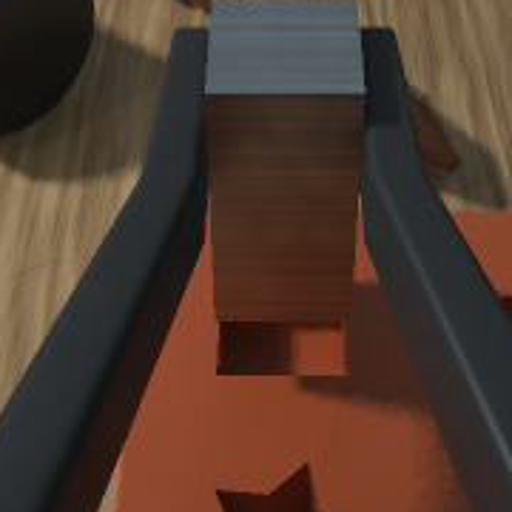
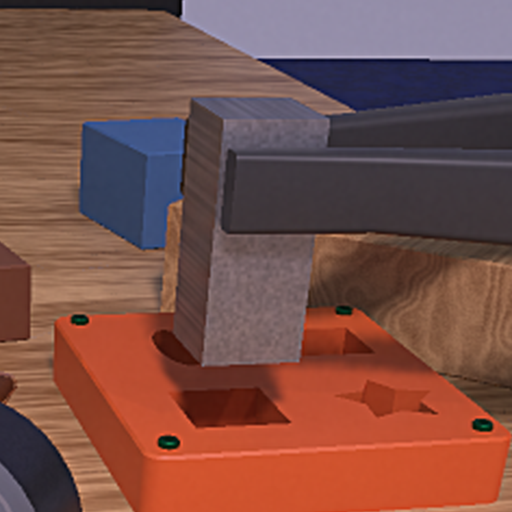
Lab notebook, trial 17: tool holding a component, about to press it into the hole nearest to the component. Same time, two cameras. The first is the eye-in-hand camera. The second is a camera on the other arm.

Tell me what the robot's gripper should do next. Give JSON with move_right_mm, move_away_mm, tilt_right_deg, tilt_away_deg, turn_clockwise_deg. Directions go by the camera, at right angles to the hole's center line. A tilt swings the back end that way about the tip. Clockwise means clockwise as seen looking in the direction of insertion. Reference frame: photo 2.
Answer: {"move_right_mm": 0.0, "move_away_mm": 0.0, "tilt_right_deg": 0, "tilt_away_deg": 0, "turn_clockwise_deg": 0}
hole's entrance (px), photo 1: [282, 320]
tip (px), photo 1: [283, 267]
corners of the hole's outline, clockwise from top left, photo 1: [222, 269], [343, 270], [349, 375], [216, 374]
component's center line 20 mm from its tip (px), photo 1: [283, 173]
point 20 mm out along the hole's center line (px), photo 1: [283, 233]
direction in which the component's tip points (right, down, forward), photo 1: [-0.01, 0.81, 0.59]
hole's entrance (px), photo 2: [228, 407]
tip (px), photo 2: [234, 347]
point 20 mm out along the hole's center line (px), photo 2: [238, 308]
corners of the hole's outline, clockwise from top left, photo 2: [167, 391], [258, 387], [292, 423], [195, 428]
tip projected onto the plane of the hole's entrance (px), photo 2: [228, 407]
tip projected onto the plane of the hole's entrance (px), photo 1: [282, 320]
